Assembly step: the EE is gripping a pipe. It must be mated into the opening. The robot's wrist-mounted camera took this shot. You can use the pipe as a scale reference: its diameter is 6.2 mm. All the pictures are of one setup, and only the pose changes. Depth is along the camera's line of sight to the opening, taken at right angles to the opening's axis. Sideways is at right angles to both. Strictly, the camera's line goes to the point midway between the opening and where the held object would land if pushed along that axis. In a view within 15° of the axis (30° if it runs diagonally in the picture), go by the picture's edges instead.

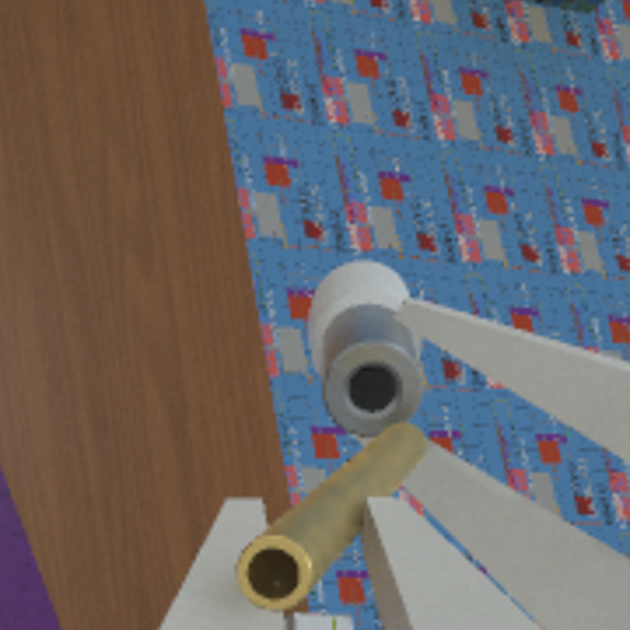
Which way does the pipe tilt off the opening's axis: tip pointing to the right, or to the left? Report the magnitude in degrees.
9° right

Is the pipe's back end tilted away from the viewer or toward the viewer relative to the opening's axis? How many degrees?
12° toward

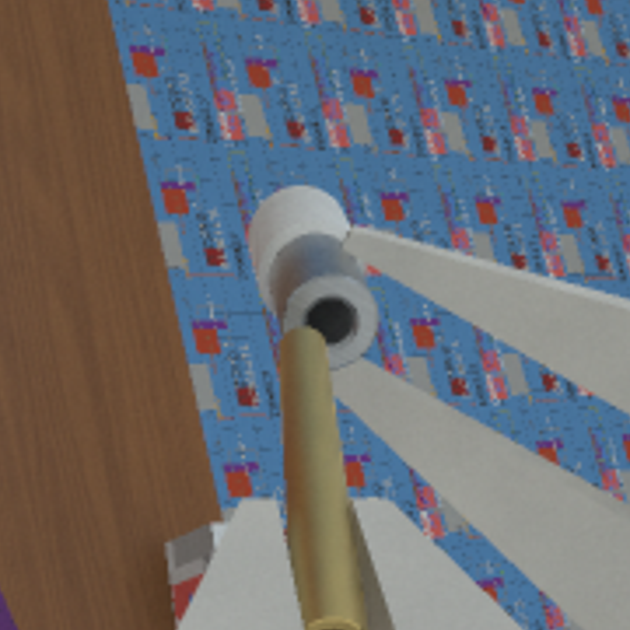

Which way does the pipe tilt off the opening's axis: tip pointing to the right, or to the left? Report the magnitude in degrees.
3° right

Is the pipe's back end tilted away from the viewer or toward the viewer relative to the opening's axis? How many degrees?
1° toward

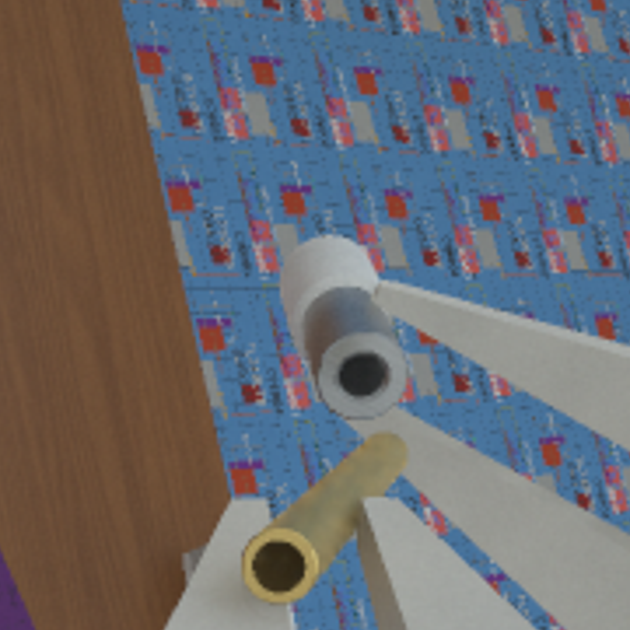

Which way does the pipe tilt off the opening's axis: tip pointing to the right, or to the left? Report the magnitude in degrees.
8° right

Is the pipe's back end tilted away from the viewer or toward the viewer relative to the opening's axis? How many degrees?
20° toward

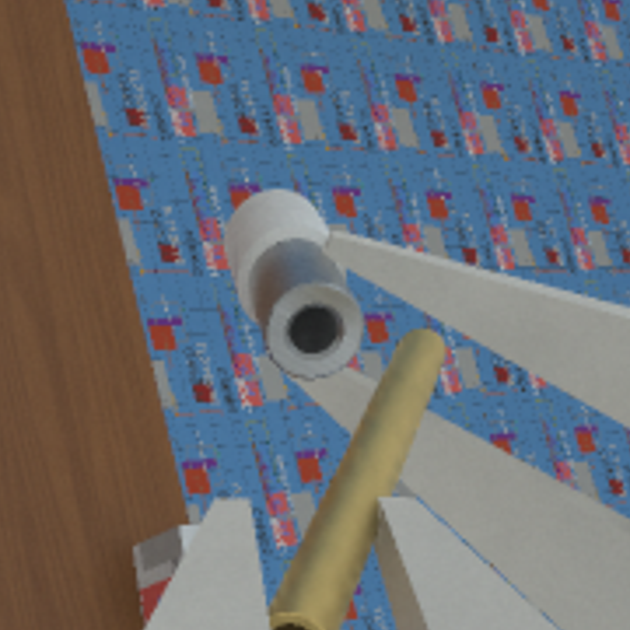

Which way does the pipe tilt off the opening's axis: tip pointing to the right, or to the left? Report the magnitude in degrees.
16° right

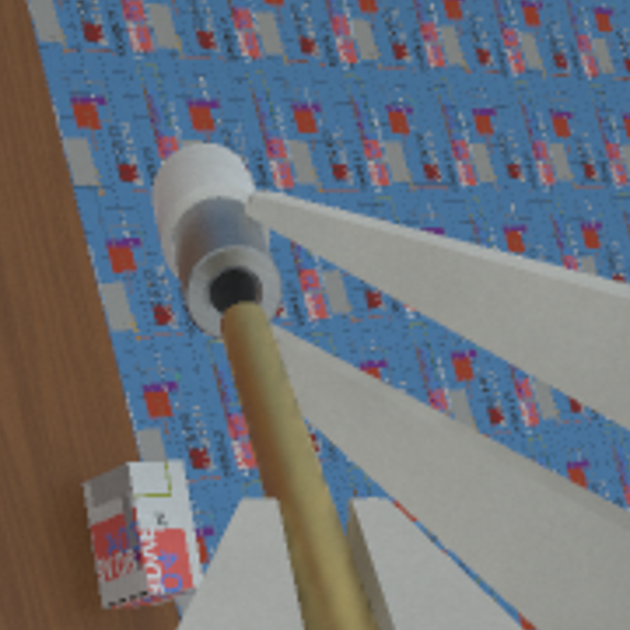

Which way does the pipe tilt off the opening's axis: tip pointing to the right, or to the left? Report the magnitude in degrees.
0°

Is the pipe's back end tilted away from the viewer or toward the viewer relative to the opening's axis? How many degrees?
0°

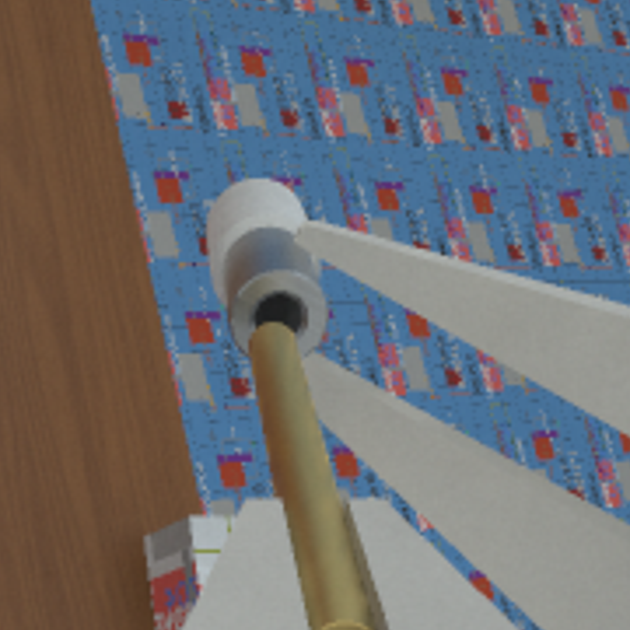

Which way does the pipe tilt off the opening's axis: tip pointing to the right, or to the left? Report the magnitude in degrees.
0°

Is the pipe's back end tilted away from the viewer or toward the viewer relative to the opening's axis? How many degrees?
0°

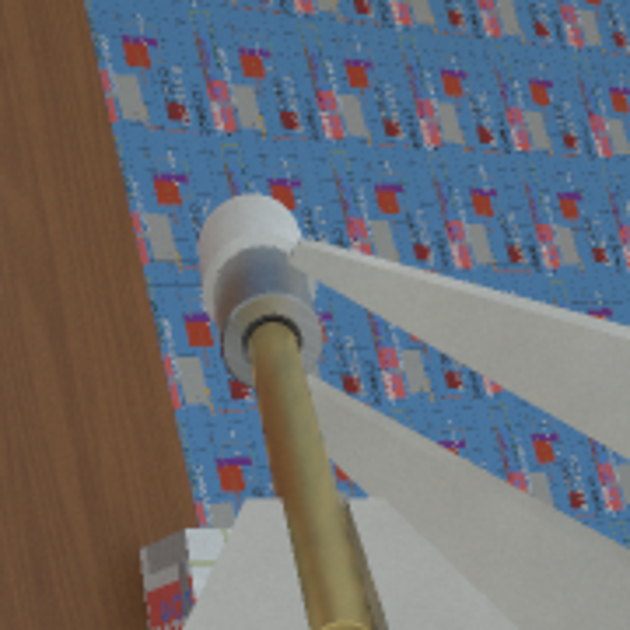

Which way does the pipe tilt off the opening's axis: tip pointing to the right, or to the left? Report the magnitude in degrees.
0°

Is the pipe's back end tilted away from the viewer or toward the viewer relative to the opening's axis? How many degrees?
0°

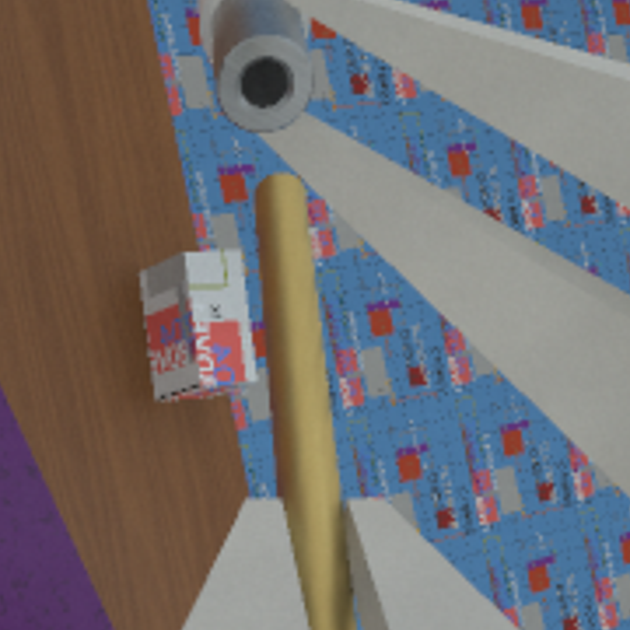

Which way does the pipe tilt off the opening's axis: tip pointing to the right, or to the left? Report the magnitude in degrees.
2° right

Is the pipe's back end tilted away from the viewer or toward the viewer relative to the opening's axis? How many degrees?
11° away
